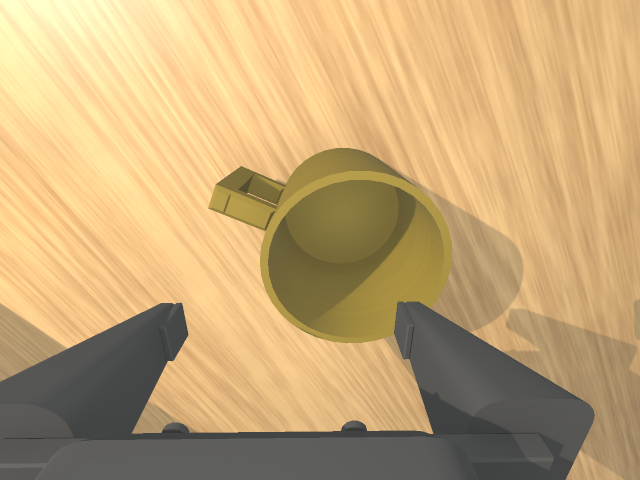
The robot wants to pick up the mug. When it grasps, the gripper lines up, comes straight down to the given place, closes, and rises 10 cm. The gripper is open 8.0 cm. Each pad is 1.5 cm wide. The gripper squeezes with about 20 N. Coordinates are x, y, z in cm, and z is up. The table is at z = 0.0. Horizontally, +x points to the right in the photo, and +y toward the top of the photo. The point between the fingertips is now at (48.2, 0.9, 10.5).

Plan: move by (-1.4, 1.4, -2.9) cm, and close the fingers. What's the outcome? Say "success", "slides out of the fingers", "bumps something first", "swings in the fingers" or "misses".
success
